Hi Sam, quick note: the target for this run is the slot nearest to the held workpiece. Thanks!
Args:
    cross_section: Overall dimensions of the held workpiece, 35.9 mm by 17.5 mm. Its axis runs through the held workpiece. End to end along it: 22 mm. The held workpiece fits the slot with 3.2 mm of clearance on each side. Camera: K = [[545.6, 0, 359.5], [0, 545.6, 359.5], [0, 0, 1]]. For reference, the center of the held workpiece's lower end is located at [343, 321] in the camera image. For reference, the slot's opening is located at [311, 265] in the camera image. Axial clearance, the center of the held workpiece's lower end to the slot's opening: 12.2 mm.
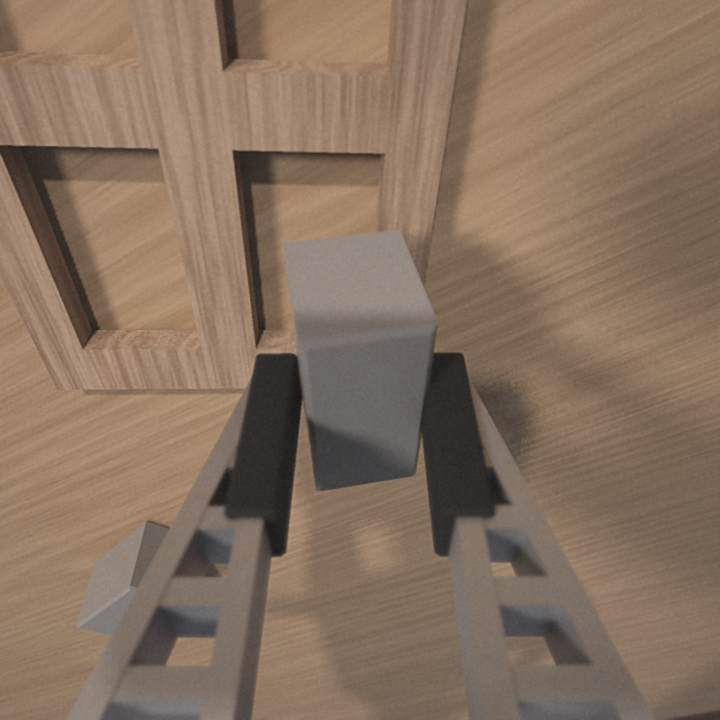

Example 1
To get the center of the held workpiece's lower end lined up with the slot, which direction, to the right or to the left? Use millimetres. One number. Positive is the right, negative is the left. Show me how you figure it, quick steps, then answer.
Leading end at [343, 321], slot at [311, 265]
Gap along the axis ≈ 12.2 mm
Pushed straight in, it lands at [342, 279]
Its miss has a component of 30.2 px to the right
Scale that way ≈ 5.37 px/mm
Offset = 30.2 / 5.37 = 5.6 mm
So: -5.6
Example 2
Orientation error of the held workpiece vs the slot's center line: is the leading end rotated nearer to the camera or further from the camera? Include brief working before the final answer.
If it were straight, the held workpiece would be seen about 40° from end-on
It's seen about 44° from end-on
Its rear end leans 44 - 40 = 4° further from the camera, so its leading end points nearer to the camera
So: nearer
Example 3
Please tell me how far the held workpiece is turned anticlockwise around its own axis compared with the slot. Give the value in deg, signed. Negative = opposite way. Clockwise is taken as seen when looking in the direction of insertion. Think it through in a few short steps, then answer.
Across its leading end, its midline runs from [298, 326] to [388, 315]
Matched to the slot, that would run from [298, 325] to [388, 317]
So it's rolled about 3° anticlockwise
So: +3
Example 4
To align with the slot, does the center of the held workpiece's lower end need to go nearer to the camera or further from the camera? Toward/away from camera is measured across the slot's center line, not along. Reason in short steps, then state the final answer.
Leading end at [343, 321], slot at [311, 265]
Gap along the axis ≈ 12.2 mm
Pushed straight in, it lands at [342, 279]
Its miss has a component of 14.6 px further from the camera
Scale that way ≈ 4.46 px/mm
Offset = 14.6 / 4.46 = 3.3 mm
So: nearer
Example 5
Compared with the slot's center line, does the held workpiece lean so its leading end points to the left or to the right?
left
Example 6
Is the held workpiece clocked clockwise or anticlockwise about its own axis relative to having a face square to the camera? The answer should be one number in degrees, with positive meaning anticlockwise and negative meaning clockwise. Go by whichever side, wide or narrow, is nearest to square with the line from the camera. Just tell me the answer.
-9
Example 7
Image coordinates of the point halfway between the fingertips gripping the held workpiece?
[360, 376]
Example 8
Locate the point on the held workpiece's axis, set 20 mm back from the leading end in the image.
[365, 412]
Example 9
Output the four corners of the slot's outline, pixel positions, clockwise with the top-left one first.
[232, 150], [385, 153], [369, 349], [256, 349]
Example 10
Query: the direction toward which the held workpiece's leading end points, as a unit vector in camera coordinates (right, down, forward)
[-0.18, -0.72, 0.67]
